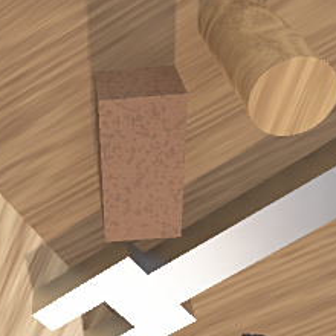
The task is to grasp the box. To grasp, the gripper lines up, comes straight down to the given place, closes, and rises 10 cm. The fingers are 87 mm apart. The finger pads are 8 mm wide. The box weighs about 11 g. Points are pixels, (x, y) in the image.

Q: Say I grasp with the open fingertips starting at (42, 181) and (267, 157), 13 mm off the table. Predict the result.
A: It's held firmly, and lifts cleanly.
